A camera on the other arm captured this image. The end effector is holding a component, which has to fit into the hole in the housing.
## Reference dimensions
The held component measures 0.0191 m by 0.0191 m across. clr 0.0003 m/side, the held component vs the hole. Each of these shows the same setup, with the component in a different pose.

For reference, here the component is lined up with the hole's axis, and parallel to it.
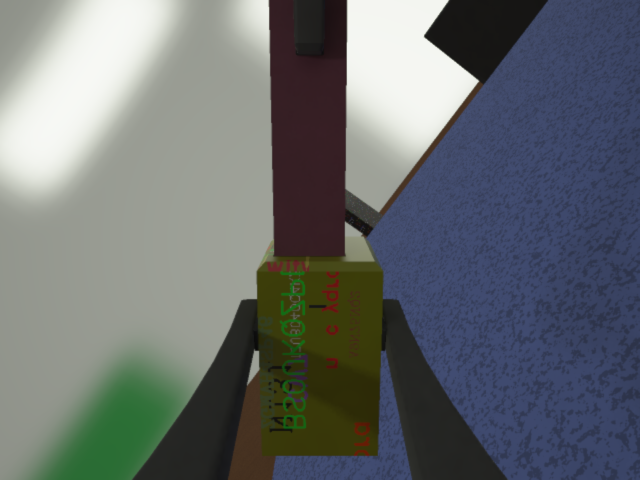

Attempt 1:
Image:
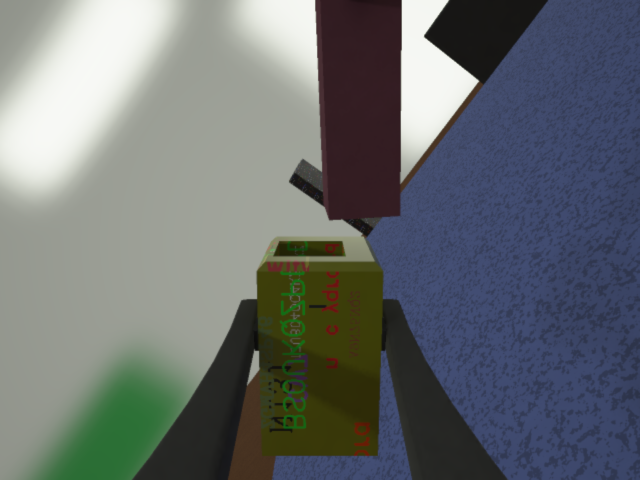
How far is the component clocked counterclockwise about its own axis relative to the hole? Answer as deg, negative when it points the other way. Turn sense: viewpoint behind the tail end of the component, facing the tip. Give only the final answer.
4
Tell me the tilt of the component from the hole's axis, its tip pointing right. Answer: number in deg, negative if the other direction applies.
2
